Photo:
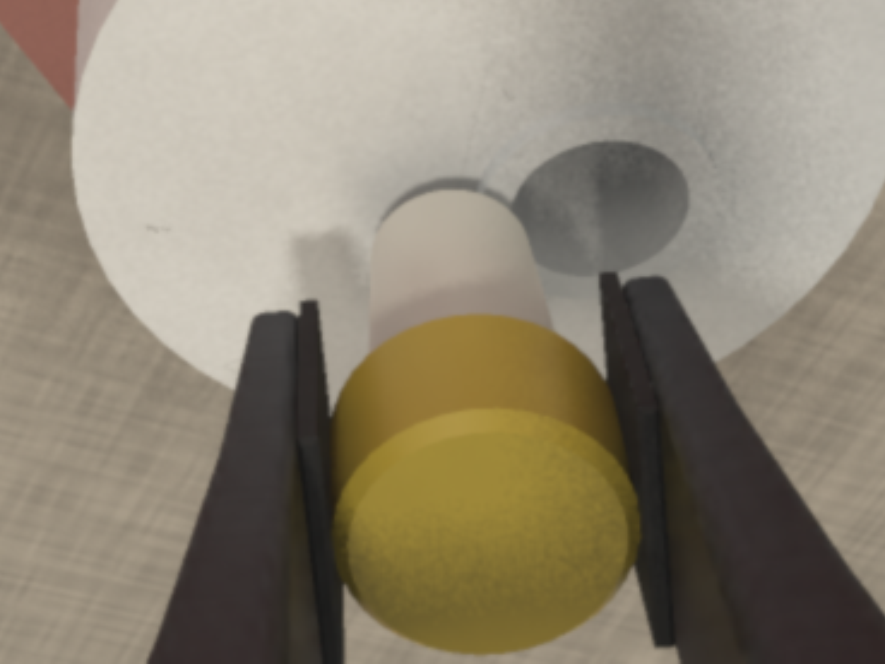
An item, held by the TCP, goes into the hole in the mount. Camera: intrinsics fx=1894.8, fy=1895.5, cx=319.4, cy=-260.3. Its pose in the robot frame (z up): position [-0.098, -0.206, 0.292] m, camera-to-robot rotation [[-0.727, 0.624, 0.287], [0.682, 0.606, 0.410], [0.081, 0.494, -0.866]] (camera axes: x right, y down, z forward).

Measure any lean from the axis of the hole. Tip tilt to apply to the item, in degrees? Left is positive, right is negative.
+1.5°

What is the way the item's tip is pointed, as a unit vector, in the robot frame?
[0.07, 0.17, -0.98]

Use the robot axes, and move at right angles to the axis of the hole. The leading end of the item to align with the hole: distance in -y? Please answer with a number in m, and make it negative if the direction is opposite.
-0.0081

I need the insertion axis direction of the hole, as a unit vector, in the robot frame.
[0.00, 0.00, -1.00]

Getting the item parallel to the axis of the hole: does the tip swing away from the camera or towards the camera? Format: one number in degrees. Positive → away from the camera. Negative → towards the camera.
-10.4

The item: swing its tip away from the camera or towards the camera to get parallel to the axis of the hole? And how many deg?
10.4° towards

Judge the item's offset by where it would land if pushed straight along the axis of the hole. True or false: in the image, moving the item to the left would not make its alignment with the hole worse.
False

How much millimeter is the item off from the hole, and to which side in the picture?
12.7 mm to the left

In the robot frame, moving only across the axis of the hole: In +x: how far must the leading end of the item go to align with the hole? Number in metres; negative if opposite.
-0.0100

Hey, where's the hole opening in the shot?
(599, 210)

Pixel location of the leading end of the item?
(450, 258)

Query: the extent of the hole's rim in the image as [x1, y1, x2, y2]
[510, 140, 689, 276]

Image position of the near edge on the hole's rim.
(585, 143)

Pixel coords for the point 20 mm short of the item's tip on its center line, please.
(472, 427)

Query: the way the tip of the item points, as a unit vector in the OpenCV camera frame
[-0.01, -0.34, 0.94]

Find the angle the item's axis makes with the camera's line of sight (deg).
35.5

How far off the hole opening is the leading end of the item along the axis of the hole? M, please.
0.0034 m

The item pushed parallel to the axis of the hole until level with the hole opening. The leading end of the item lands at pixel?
(444, 228)
